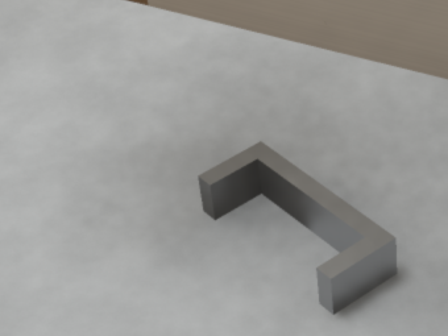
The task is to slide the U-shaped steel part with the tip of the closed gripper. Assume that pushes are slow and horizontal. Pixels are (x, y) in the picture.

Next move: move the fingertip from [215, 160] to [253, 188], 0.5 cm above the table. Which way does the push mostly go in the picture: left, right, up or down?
right

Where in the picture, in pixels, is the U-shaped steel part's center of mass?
[307, 216]

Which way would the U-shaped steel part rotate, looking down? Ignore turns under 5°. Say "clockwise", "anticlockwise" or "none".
none
